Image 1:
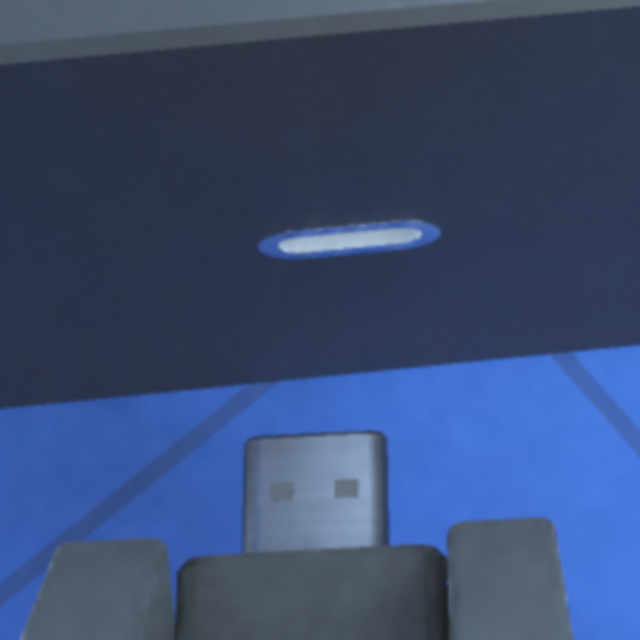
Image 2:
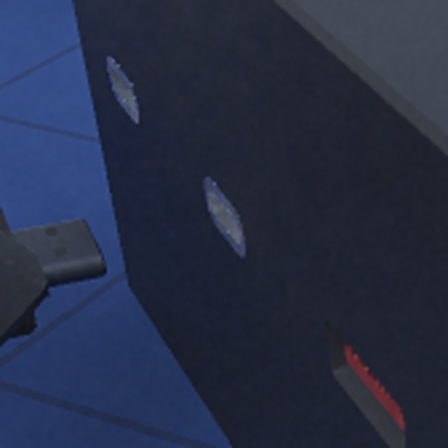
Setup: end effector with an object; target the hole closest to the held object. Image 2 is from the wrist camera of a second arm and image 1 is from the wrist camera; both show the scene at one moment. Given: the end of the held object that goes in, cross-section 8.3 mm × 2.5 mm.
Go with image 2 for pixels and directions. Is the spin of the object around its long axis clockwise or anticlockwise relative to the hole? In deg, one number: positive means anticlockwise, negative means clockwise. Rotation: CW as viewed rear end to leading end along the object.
-4

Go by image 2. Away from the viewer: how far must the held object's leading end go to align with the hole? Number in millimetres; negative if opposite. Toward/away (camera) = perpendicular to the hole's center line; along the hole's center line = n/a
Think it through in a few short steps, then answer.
Image 2: leading end at (95, 246), hole at (224, 216)
Image 1: leading end at (316, 437), hole at (350, 239)
Let g be the gap along the axis, d the offset away from image 2's camera, and s the offset downward in image 2
s ≈ -0.2 mm
In image 2 it looks 11.8 mm out along the axis: 0.97 g + 0.23 d = 11.8
In image 1 it looks -2.6 mm across the axis (right is positive): -0.83 d + 0.56 s = -2.6
Solving: g = 11.5 mm, d = 3.0 mm
=> -3.0

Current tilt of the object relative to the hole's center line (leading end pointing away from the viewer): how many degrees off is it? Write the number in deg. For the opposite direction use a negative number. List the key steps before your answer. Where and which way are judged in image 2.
If it were straight, the object would be seen about 81° from end-on
It's seen about 82° from end-on
Its rear end leans 82 - 81 = 1° away from the viewer, so its leading end points toward the viewer
=> -1

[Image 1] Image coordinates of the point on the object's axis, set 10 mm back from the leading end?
(315, 615)

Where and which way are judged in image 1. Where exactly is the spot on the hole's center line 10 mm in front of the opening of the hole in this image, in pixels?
(358, 403)

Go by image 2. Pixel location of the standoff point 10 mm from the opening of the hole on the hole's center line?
(117, 243)

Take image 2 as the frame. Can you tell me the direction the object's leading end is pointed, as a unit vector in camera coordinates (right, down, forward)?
[0.88, -0.23, 0.40]

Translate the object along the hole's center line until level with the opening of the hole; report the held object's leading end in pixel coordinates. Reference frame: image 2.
(216, 216)

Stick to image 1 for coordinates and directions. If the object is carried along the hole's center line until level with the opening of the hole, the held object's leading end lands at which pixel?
(307, 250)
